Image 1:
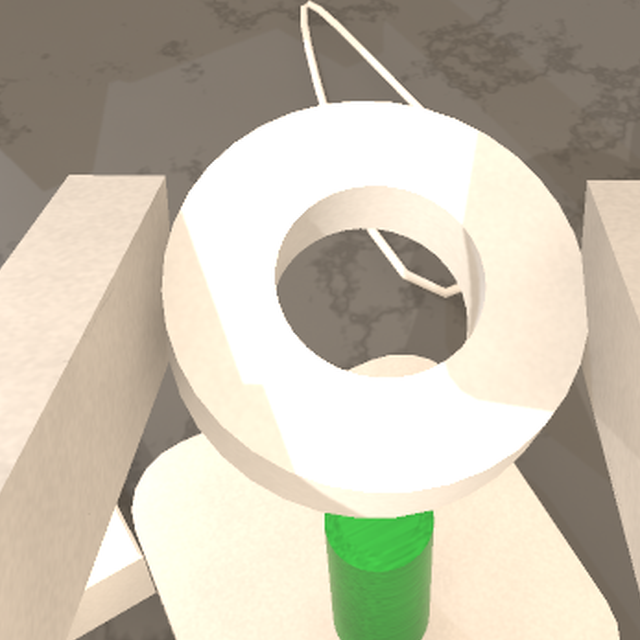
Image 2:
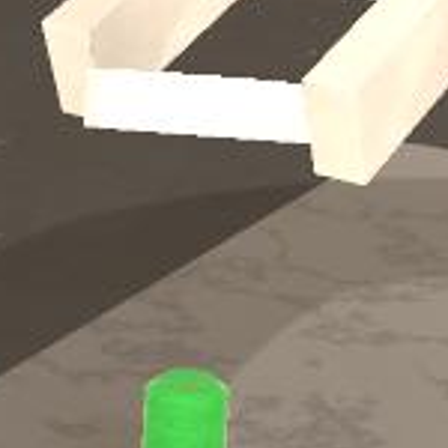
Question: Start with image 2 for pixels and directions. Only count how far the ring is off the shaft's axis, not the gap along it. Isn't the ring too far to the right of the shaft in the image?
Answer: Yes
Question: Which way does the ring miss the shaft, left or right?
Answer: right
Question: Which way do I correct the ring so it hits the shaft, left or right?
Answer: left
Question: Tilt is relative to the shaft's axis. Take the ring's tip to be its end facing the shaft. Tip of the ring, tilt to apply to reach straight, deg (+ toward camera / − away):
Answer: -16°
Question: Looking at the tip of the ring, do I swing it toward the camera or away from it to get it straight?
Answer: Away
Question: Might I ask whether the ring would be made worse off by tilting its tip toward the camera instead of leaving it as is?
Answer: Yes
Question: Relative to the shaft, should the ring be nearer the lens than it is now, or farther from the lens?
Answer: Nearer
